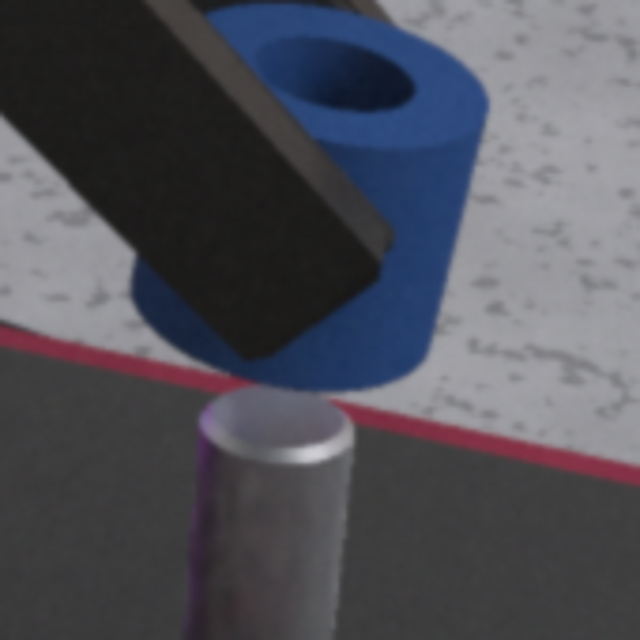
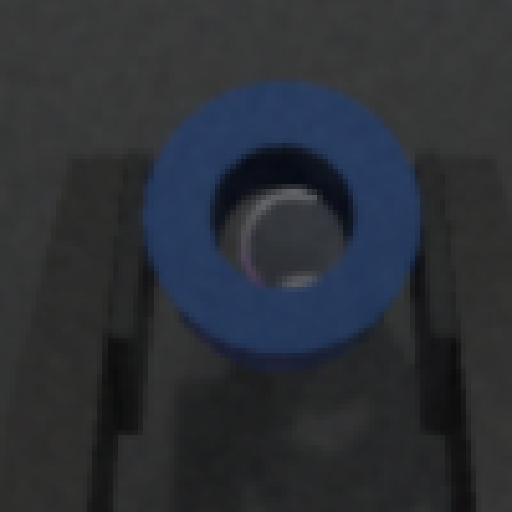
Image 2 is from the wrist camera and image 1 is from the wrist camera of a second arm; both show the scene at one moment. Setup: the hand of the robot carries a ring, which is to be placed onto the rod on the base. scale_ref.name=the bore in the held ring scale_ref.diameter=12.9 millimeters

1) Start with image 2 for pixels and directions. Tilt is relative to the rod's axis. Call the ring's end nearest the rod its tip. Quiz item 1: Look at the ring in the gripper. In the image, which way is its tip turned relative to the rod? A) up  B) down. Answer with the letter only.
B
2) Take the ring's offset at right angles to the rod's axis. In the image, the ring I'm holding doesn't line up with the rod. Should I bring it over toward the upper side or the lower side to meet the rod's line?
upper
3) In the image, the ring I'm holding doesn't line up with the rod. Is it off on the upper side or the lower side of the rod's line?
lower
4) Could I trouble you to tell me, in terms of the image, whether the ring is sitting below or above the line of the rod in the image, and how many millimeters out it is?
Below, 1 mm
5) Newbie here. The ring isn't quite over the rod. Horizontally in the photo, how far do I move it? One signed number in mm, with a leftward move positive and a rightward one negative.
-2 mm
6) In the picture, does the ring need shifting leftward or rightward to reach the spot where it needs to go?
It needs shifting rightward.
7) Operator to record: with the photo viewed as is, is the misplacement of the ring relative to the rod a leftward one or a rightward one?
Leftward
